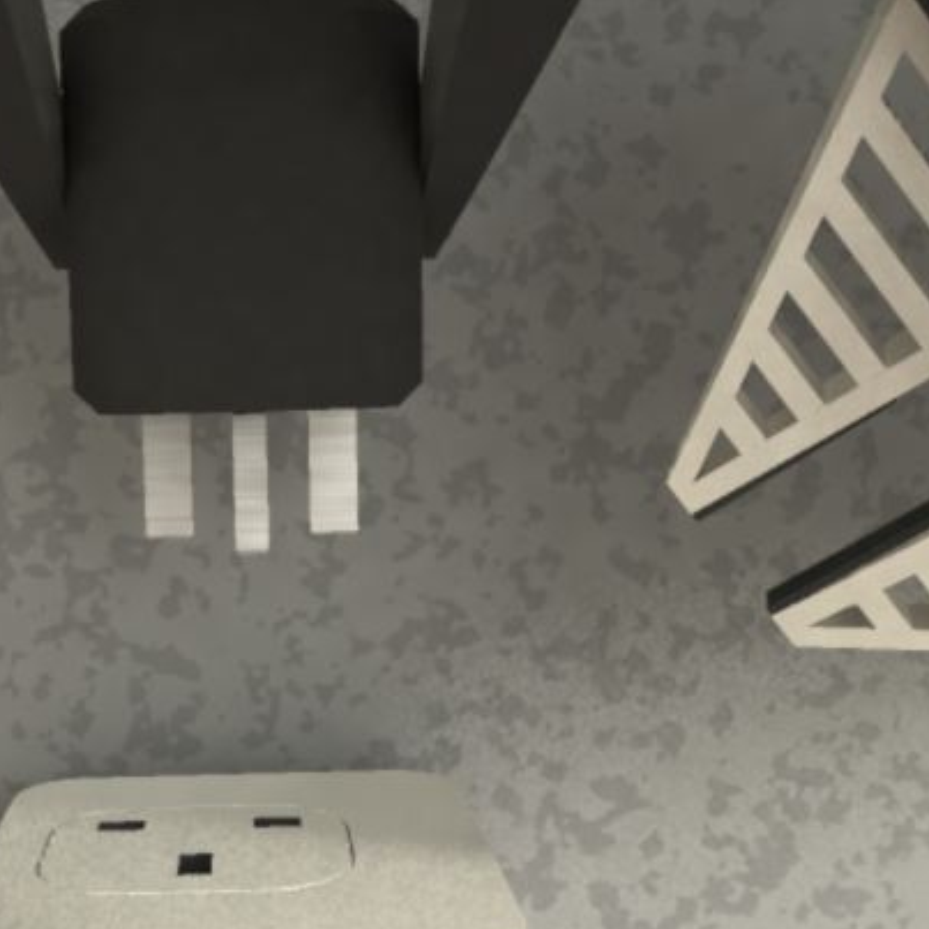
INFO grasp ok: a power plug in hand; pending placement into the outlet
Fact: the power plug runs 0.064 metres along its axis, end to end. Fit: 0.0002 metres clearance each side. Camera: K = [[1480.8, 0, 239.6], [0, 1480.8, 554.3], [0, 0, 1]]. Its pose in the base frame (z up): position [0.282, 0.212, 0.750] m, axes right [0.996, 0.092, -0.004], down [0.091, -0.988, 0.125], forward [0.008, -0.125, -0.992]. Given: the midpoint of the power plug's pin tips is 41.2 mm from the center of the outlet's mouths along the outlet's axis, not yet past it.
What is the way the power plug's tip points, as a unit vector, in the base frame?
[0.12, -0.99, 0.00]
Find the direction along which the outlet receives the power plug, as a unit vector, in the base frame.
[0.12, -0.99, 0.00]
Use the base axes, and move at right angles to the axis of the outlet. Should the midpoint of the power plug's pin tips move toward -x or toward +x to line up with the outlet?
-x
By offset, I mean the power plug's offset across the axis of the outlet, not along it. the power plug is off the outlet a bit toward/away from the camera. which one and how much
toward, 3.6 mm
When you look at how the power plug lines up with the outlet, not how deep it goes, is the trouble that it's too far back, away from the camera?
No
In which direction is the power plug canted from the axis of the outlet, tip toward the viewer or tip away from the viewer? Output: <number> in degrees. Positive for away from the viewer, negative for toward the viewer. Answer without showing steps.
0
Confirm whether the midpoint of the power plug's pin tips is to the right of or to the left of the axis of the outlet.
right
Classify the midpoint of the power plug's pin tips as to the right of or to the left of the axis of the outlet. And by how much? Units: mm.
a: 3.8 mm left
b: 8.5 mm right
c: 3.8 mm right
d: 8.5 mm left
b
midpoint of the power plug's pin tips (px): (252, 543)
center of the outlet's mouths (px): (197, 845)
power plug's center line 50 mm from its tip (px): (241, 144)
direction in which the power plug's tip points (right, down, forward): [0.03, 0.99, 0.12]
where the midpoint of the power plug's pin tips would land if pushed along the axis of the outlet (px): (260, 852)
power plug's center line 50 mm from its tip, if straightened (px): (241, 144)
